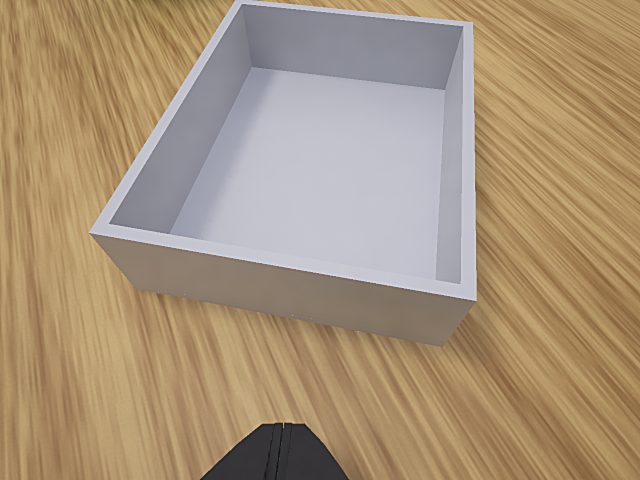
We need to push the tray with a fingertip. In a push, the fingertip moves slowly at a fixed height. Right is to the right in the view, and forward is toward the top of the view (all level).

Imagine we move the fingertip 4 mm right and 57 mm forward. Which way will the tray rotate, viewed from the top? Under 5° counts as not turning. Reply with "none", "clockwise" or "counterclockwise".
none
